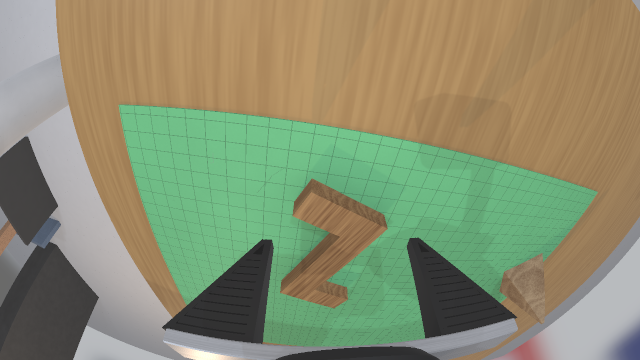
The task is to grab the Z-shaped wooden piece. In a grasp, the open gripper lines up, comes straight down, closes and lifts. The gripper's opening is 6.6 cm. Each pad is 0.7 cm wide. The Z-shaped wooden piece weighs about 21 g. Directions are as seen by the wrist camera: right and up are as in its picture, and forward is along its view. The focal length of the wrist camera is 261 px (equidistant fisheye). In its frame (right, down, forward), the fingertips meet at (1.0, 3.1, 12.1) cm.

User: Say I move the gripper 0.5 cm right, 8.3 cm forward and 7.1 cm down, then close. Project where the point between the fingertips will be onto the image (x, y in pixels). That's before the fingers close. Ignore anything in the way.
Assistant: (338, 300)

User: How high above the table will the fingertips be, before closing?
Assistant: 0.4 cm

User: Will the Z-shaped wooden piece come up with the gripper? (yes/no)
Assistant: no

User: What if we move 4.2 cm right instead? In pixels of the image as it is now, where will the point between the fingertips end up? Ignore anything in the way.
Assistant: (425, 241)

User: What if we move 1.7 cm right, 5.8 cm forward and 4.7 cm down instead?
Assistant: (357, 285)

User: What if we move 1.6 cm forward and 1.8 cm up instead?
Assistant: (339, 204)

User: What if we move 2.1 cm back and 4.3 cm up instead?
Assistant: (346, 149)

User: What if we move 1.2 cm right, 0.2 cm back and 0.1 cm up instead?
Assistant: (367, 243)

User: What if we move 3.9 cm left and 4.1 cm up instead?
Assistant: (260, 158)
